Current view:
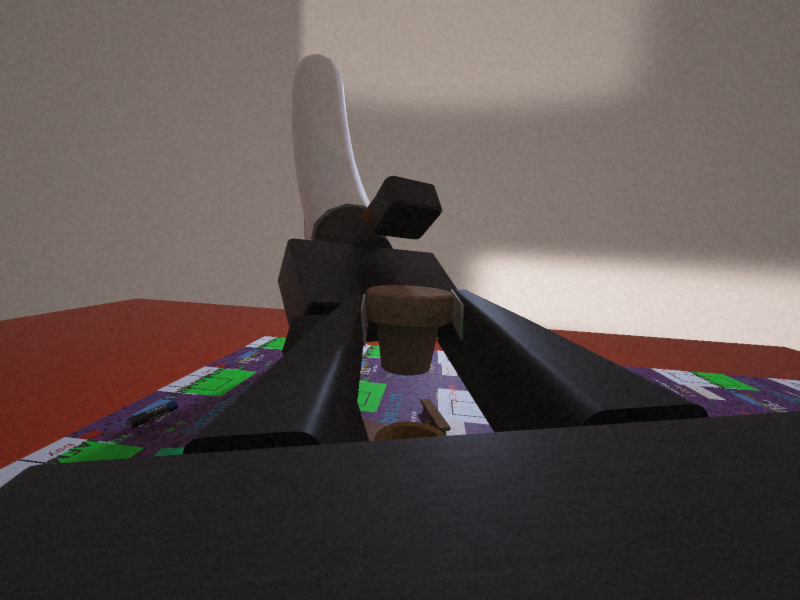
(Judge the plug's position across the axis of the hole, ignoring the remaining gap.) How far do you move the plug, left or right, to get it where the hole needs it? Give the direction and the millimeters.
5.7 mm right
